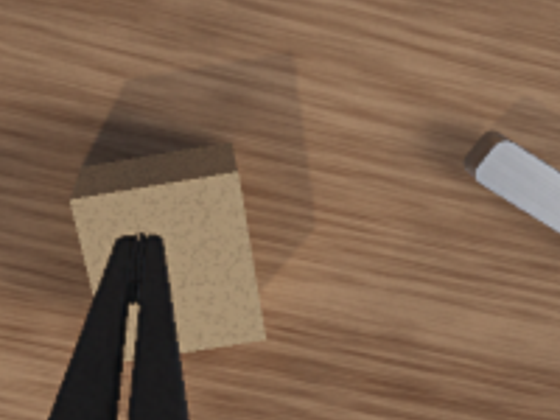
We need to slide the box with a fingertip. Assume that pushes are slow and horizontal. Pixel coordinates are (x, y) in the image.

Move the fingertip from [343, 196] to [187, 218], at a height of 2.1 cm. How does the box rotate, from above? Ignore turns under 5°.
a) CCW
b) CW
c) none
a

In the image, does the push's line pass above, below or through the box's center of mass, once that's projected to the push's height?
Above it

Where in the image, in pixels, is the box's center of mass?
[171, 252]

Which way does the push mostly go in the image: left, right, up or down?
left
